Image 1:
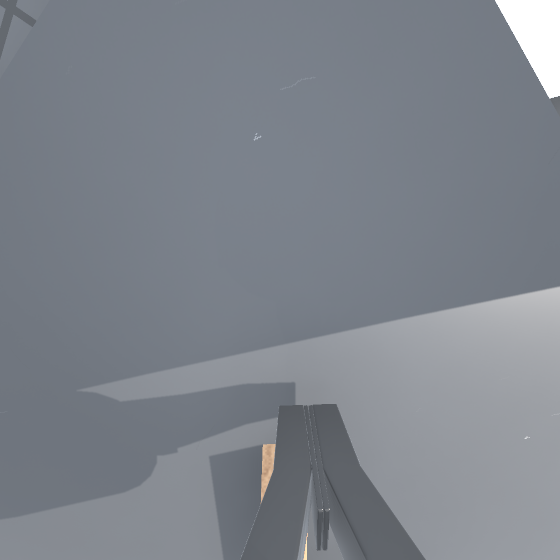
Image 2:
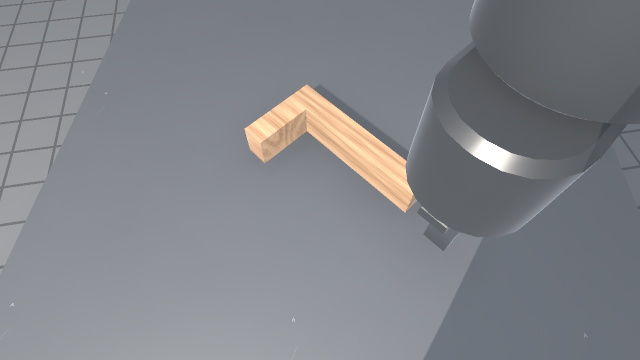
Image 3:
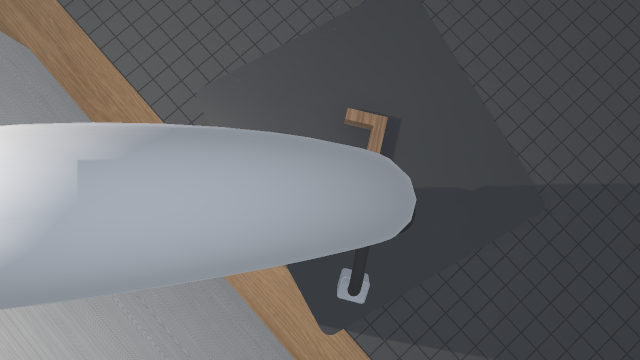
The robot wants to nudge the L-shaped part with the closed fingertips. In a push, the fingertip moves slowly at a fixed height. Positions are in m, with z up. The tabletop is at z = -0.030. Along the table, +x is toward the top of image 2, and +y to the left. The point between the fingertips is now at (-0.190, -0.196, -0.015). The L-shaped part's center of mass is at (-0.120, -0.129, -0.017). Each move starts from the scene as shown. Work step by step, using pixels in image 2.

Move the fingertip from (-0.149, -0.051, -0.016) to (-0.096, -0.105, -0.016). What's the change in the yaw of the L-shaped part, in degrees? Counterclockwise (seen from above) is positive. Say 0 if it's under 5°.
Center of mass: (332, 141)
Path: (216, 175) to (299, 114)
Looking along the push, its line passes 0.033 m left of the center of mass.
Pushing on the left turns it clockwise.
Answer: -30

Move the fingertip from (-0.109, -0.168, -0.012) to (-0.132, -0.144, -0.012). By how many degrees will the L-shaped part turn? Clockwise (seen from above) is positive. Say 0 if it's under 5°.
Center of mass: (332, 141)
Path: (386, 124) to (354, 151)
Looking along the push, its line passes 0.019 m left of the center of mass.
Pushing on the left turns it clockwise.
Answer: 21

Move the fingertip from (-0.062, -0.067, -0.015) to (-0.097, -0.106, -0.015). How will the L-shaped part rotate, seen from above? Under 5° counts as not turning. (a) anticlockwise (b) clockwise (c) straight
Center of mass: (332, 141)
Path: (252, 80) to (300, 115)
Looking along the push, its line passes 0.001 m left of the center of mass.
That leaves almost no lever to turn it.
Answer: c

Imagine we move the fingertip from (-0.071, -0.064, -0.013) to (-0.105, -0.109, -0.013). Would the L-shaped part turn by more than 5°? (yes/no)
Center of mass: (332, 141)
Path: (246, 85) to (304, 120)
The line of the push goes through the center of mass.
That leaves almost no lever to turn it.
Answer: no

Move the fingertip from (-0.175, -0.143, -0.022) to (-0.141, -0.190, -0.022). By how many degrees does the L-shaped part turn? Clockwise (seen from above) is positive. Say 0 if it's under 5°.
Center of mass: (332, 141)
Path: (355, 214) to (419, 169)
Looking along the push, its line passes 0.053 m right of the center of mass.
Pushing on the right turns it counterclockwise.
Answer: -29
